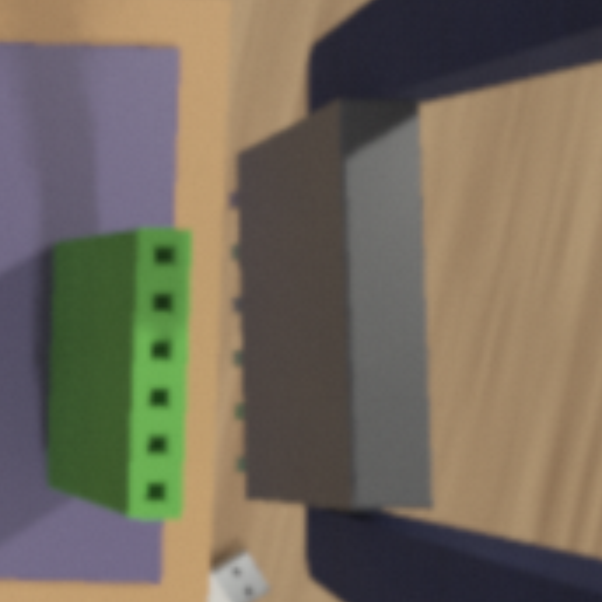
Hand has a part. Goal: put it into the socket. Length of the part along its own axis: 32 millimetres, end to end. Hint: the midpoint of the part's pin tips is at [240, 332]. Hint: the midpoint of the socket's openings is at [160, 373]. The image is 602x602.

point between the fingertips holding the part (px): [324, 312]
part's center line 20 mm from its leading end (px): [323, 315]
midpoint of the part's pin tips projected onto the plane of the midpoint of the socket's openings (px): [174, 330]

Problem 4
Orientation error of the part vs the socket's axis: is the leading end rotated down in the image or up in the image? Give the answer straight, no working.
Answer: down

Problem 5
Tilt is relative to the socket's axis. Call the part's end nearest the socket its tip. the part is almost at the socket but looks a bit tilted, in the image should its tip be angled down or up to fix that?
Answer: its tip should be angled up.

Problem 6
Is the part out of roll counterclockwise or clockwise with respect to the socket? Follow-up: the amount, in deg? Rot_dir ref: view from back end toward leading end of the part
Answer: 2° counterclockwise

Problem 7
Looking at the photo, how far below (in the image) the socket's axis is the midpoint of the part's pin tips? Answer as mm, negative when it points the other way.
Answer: -4.7

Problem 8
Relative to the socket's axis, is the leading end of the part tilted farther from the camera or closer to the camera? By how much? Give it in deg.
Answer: 4° farther

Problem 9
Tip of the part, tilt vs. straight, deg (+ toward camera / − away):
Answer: -4°

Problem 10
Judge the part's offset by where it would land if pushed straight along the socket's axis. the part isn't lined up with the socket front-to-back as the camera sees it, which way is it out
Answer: back, away from the camera

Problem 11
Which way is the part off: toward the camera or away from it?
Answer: Away from the camera, 1.2 mm.
